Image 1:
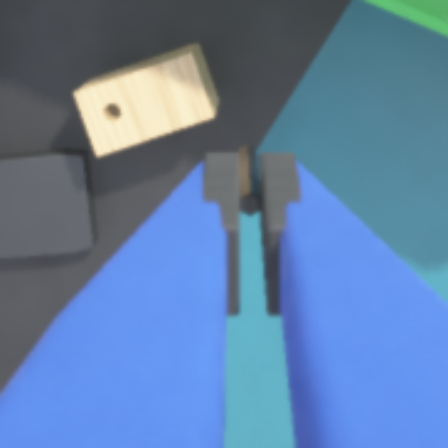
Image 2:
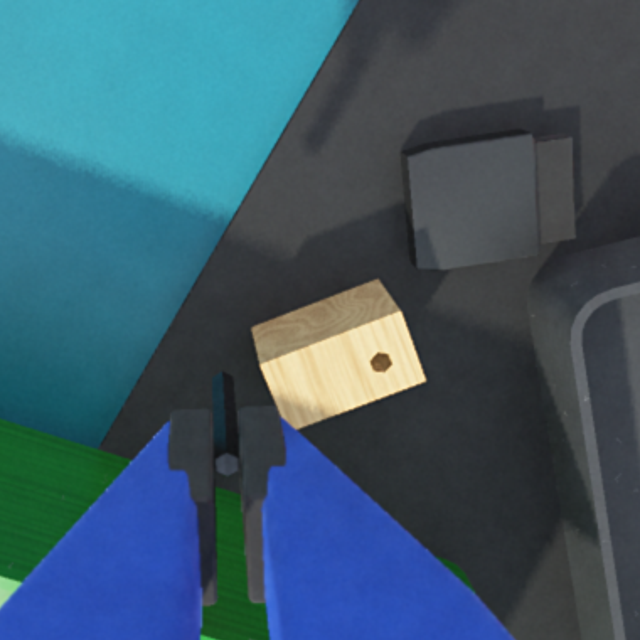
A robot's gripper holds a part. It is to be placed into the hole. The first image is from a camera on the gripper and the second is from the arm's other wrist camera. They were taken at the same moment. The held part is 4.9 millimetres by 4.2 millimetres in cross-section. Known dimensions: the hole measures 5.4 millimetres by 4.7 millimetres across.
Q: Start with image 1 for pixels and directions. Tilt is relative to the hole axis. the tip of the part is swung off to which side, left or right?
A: left
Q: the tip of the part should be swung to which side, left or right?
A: right
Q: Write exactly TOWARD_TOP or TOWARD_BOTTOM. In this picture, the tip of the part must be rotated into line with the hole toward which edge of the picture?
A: TOWARD_BOTTOM
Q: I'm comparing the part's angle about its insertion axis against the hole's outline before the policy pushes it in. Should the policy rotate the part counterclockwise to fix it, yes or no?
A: Yes.
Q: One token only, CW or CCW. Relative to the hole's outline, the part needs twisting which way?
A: CCW
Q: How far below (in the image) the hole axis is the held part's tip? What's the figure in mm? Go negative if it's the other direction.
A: 5.8
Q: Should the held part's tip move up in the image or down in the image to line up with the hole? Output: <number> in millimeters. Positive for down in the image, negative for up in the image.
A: -5.8
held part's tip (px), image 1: [247, 153]
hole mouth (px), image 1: [112, 112]
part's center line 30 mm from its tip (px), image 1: [249, 199]
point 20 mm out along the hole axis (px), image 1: [95, 130]
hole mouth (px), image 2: [381, 362]
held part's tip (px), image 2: [222, 381]
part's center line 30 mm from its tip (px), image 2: [226, 455]
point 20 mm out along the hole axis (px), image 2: [404, 403]
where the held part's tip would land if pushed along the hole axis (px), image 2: [218, 347]
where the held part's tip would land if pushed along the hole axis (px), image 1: [248, 134]
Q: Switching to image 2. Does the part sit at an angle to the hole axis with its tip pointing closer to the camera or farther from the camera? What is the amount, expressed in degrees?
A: farther, 2.3°
